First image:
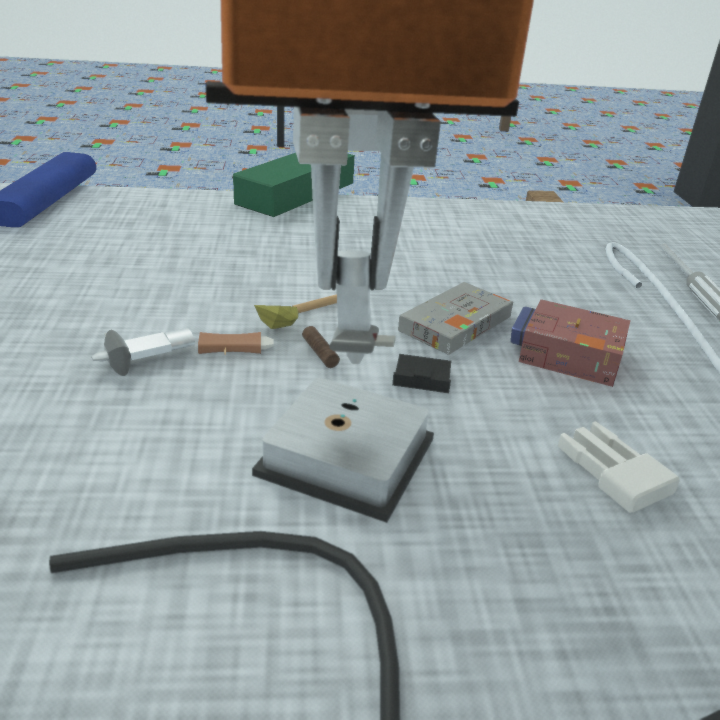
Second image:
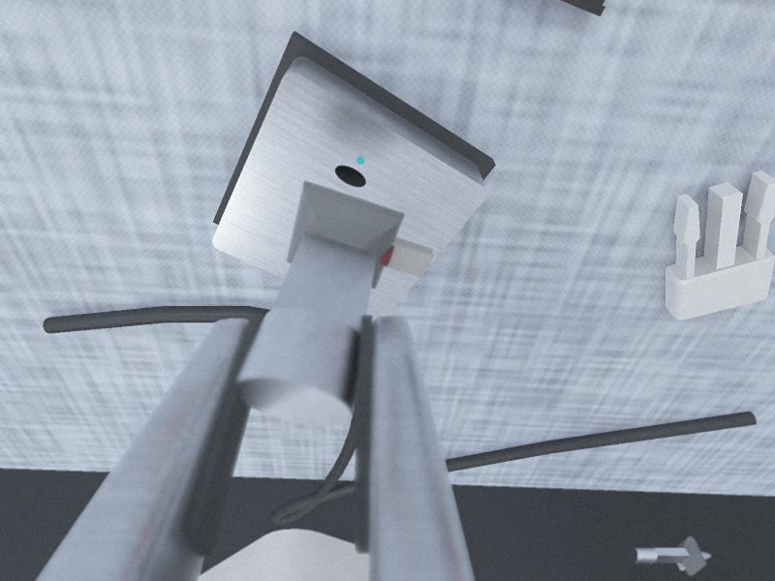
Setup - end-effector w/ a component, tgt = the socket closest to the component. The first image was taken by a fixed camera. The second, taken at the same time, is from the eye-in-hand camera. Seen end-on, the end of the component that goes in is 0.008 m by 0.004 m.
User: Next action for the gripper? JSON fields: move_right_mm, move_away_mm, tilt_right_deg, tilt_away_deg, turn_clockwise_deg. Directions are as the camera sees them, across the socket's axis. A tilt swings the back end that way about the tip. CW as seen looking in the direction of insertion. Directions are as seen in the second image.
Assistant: {"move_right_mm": -1.2, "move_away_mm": 3.4, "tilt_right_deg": 5, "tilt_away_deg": 2, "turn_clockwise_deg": 14}
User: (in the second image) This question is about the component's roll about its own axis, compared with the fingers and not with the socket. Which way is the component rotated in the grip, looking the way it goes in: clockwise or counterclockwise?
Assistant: clockwise
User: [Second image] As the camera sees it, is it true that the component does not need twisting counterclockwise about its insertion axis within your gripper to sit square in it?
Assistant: No
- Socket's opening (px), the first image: [350, 406]
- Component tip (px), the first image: [355, 363]
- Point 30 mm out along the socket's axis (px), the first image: [353, 350]
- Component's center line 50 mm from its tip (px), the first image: [352, 257]
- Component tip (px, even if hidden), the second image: [352, 207]
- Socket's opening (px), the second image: [350, 176]
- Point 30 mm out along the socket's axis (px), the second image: [341, 242]
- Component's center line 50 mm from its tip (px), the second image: [296, 394]
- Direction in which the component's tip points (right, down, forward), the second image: [0.08, -0.61, 0.79]
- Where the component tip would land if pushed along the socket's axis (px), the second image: [357, 164]
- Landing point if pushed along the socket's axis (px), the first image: [352, 402]
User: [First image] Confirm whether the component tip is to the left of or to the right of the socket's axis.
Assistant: Right
